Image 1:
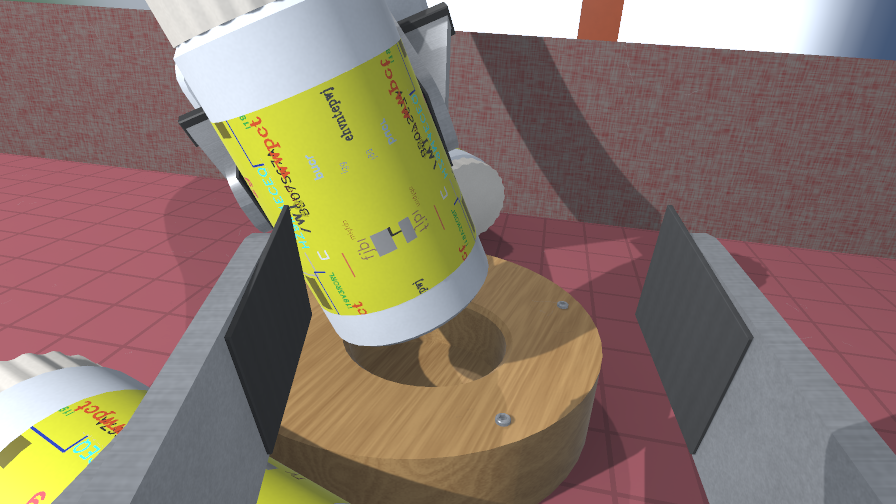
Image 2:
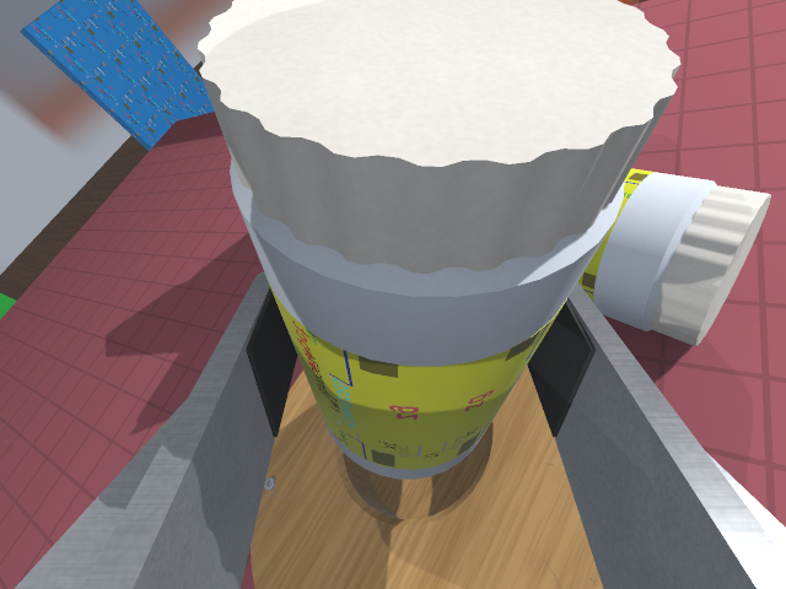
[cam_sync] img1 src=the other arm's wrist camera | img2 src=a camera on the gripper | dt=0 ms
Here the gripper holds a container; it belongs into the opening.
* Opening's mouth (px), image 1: [428, 333]
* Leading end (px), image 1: [412, 293]
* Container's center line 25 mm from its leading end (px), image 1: [378, 225]
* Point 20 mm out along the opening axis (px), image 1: [431, 280]
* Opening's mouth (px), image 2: [408, 428]
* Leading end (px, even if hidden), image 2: [405, 389]
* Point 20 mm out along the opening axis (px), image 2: [382, 409]
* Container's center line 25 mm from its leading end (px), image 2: [408, 350]
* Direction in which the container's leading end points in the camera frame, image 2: [0.00, 0.60, 0.80]
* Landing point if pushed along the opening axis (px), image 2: [426, 409]
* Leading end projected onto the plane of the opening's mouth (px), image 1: [410, 344]
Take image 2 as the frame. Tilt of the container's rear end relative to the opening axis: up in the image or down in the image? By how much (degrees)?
0°
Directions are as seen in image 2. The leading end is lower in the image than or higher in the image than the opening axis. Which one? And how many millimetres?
6 mm higher
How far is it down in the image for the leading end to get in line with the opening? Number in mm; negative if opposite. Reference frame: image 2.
+6
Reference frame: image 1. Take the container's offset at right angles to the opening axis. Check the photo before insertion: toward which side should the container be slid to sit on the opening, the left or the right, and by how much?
The right, 6 mm
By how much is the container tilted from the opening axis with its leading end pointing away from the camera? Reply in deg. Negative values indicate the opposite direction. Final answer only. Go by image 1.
+5
